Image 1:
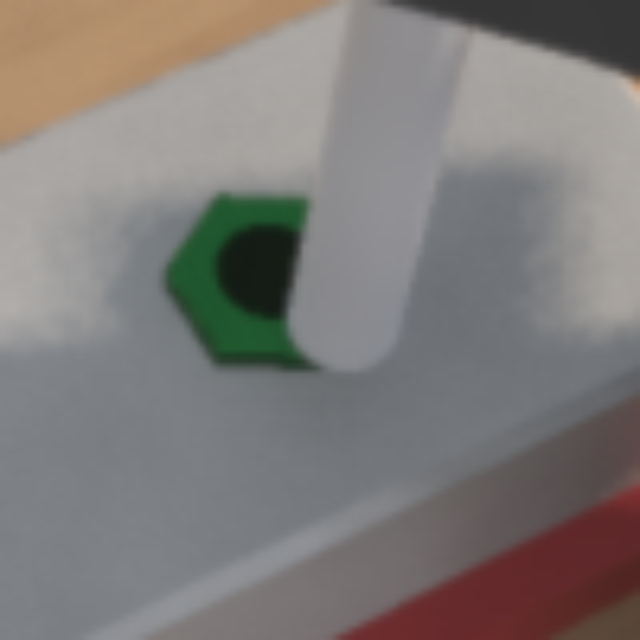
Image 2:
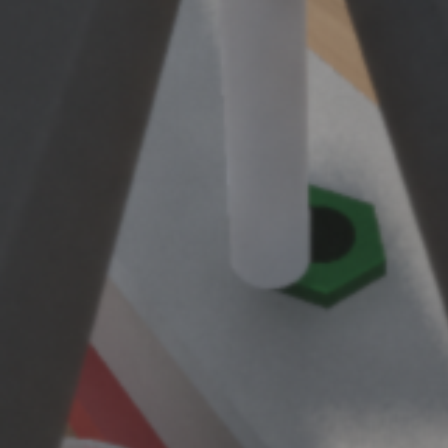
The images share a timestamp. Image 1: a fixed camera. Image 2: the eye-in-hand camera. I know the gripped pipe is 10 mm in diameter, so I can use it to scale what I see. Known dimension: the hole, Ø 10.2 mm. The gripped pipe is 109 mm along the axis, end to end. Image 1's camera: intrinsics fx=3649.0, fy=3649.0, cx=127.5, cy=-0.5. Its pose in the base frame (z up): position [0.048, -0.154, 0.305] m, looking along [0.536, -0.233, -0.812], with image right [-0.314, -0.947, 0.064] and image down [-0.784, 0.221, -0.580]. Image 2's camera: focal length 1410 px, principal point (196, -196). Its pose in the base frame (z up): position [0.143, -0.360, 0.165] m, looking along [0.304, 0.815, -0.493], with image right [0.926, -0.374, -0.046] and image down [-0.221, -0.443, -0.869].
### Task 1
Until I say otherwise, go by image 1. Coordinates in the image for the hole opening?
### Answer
(270, 270)

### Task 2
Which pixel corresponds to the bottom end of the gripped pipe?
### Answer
(343, 322)

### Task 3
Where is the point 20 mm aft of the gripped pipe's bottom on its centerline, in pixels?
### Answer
(370, 202)

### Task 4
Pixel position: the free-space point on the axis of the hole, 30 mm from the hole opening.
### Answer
(304, 85)

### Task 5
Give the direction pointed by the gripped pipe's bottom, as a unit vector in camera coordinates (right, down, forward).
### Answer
[-0.06, 0.58, 0.81]

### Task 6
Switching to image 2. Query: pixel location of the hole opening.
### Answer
(317, 233)

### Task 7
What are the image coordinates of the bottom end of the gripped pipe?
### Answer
(269, 257)

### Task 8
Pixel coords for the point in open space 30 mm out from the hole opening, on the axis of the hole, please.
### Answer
(316, 57)

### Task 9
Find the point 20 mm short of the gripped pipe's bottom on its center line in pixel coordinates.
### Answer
(266, 139)

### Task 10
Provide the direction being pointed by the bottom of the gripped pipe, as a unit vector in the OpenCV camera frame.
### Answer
[0.05, 0.87, 0.49]

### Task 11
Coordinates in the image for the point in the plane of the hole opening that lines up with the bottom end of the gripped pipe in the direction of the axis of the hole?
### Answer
(270, 274)

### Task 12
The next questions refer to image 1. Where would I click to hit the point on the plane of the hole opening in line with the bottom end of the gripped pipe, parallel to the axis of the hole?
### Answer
(339, 339)

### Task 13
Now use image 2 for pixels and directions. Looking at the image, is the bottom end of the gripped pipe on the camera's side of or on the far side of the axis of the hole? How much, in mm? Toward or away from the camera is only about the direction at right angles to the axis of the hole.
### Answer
7 mm to the camera's side

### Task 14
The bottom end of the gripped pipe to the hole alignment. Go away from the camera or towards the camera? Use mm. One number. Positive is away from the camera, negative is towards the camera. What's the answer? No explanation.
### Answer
7

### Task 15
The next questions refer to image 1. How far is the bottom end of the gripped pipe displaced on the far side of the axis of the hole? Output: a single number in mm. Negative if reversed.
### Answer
-6
